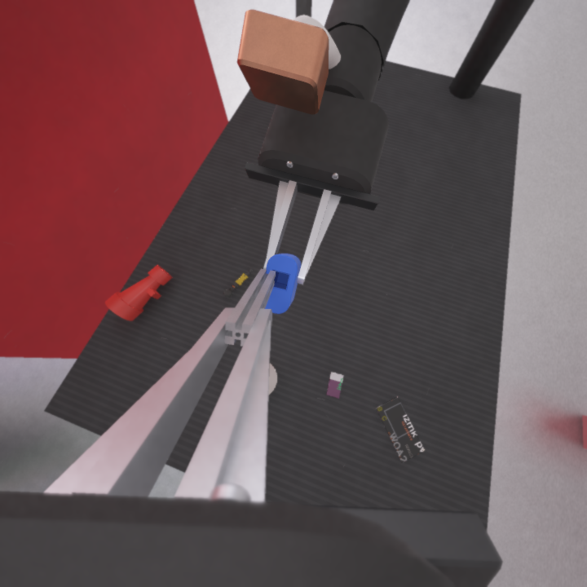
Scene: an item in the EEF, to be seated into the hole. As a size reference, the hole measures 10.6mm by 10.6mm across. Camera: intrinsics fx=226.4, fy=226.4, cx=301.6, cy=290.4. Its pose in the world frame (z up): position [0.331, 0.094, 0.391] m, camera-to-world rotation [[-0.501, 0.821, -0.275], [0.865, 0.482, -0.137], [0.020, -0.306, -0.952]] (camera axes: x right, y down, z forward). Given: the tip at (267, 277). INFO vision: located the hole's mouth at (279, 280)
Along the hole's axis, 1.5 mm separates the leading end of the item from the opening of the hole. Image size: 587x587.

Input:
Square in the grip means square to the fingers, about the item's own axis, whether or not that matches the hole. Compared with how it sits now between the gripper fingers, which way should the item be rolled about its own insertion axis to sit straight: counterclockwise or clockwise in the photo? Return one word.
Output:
counterclockwise

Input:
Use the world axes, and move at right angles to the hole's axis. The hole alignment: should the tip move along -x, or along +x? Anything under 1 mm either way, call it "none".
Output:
-x

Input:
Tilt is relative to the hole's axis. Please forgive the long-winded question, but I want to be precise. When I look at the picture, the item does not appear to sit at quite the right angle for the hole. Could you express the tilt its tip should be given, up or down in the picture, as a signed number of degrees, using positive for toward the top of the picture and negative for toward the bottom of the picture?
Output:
-11°

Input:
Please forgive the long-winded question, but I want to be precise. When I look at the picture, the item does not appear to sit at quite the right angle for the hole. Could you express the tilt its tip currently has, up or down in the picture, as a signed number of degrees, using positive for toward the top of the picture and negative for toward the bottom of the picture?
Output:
+11°

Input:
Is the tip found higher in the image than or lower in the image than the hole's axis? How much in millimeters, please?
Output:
higher, 3 mm

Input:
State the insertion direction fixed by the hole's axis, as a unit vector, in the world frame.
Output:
[-0.47, -0.14, -0.87]

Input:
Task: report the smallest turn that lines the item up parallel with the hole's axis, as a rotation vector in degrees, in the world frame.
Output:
[8, -8, -3]

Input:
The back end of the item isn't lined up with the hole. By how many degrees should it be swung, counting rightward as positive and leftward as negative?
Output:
-4°

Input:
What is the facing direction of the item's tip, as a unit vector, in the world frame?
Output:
[-0.57, -0.29, -0.77]

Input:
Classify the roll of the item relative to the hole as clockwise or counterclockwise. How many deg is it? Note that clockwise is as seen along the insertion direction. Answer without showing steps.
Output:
counterclockwise, 3 degrees

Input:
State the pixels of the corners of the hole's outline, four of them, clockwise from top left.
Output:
(273, 271), (289, 275), (285, 290), (270, 286)

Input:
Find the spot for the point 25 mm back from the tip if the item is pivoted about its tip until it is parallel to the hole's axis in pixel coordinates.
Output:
(256, 282)

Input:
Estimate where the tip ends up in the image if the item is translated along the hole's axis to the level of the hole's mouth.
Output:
(268, 276)
